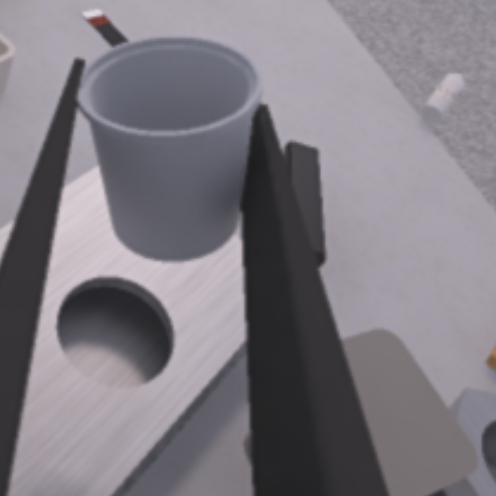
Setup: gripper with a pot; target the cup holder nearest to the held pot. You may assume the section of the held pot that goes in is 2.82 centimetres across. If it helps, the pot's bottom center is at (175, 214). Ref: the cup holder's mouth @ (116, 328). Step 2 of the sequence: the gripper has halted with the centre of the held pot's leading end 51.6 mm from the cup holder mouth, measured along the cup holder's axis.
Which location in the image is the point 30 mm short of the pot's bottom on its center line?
(170, 99)

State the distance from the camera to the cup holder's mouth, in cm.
22.5 cm

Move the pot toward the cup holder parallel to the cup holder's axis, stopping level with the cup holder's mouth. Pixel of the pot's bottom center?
(116, 353)

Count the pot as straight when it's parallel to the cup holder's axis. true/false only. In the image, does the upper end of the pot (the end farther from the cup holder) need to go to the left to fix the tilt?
false

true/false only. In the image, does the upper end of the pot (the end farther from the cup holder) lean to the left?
true

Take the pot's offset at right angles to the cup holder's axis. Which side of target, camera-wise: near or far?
Near.

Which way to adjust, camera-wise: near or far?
Far.

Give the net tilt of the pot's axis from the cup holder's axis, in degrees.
20°
